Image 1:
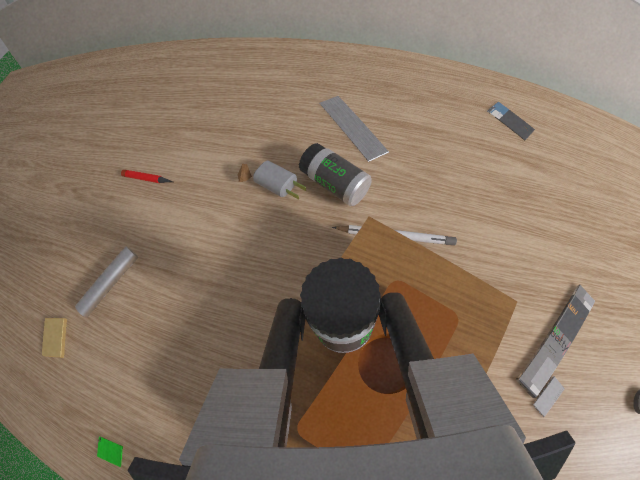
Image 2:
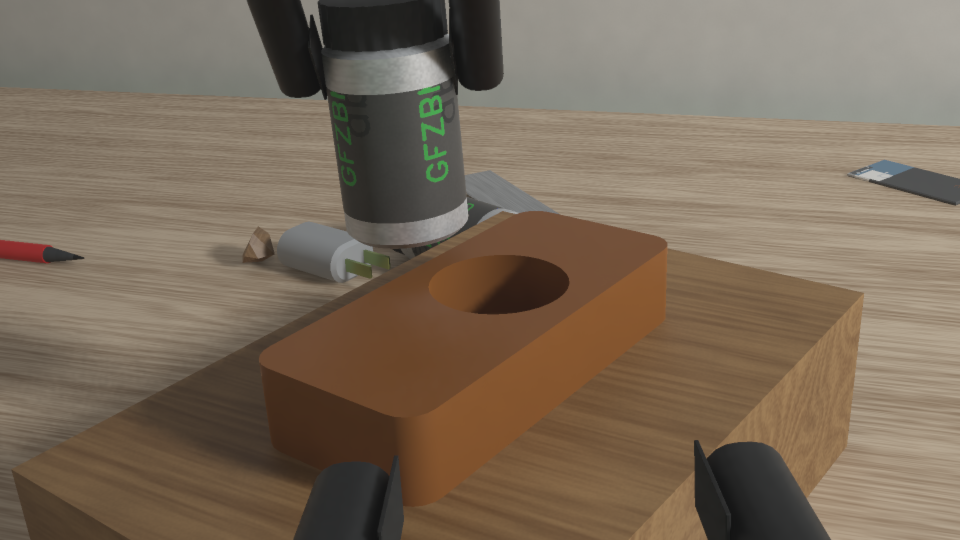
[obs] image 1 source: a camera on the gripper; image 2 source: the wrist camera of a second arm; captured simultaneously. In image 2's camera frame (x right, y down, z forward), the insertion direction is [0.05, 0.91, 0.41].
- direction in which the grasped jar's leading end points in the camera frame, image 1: [0.09, 0.42, 0.90]
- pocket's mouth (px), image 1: [389, 363]
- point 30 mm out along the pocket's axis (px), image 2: [494, 184]
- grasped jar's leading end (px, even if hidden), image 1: [343, 324]
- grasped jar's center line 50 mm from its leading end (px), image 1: [341, 306]
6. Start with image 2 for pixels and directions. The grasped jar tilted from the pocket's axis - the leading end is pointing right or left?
right
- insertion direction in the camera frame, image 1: [0.06, 0.42, 0.91]
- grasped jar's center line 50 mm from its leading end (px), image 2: [389, 67]
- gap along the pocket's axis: 7.2 mm
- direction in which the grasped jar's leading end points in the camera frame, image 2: [0.08, 0.91, 0.41]
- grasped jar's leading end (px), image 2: [408, 227]
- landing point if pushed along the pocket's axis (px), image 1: [343, 326]
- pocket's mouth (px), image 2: [498, 282]
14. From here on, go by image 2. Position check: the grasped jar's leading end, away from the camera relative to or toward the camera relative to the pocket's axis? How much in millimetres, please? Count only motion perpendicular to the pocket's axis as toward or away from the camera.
away, 29.3 mm
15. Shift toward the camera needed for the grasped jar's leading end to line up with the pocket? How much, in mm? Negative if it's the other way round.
29.3
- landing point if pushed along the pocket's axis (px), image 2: [409, 248]
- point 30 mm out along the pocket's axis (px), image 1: [396, 360]
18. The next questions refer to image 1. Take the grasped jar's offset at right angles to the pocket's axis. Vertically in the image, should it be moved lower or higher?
Lower
